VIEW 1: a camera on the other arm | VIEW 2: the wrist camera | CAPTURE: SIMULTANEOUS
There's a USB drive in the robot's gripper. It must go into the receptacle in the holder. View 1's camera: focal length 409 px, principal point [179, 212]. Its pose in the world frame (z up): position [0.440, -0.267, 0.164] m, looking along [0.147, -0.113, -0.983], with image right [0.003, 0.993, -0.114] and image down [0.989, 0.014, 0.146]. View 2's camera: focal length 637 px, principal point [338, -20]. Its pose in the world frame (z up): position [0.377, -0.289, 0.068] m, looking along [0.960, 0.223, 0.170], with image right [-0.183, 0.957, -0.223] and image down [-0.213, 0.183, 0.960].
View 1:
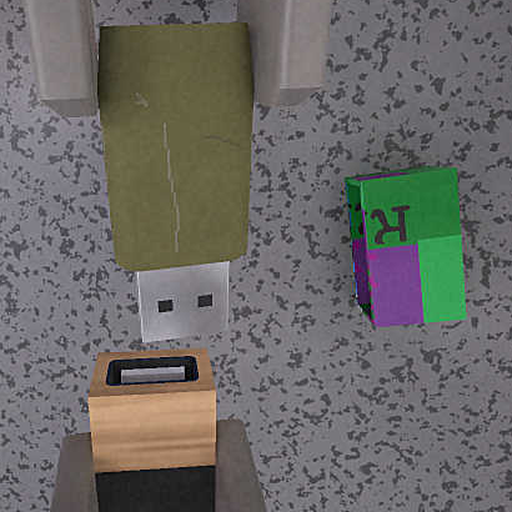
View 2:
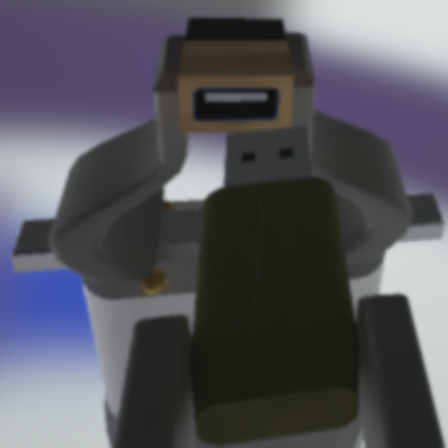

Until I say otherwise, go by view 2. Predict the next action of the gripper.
Tilt the USB drive's rear end 7° toward the viewer, pivoting on its tip. Turn it 7° clockwise, as seen from its rear end. Move the USB drive 4 mm to the left and 2 mm toward the viewer. Then slide it straight in.

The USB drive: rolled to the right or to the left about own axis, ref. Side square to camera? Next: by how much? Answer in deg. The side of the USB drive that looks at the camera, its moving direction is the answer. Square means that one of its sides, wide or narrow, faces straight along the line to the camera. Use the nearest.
2° left

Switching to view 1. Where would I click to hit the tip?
[183, 327]

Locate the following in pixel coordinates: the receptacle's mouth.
[152, 370]

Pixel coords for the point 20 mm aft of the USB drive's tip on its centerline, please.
[179, 195]

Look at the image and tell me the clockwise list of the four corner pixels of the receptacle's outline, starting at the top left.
[111, 361], [193, 357], [196, 379], [108, 384]

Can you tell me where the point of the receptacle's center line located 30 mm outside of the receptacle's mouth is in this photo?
[144, 172]

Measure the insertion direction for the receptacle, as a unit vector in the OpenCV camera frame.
[0.02, 0.96, 0.27]

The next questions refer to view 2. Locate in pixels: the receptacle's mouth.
[236, 104]

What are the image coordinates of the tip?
[267, 140]

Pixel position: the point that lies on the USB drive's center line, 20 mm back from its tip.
[272, 251]

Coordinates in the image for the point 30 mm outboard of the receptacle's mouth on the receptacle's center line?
[237, 238]

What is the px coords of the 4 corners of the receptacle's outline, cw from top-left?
[195, 90], [277, 89], [275, 118], [195, 119]

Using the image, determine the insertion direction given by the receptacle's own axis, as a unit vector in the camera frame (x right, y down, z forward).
[-0.15, -0.33, 0.93]

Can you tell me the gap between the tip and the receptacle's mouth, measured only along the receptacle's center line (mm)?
8

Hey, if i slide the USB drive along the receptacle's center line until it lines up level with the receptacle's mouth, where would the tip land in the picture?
[265, 112]

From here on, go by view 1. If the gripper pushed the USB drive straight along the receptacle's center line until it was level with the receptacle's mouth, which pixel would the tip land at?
[184, 375]

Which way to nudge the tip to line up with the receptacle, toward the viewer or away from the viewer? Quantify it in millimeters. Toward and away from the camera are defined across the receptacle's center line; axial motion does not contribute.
1 mm away

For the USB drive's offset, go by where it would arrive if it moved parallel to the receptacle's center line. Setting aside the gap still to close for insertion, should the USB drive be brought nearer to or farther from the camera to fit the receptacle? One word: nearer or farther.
farther
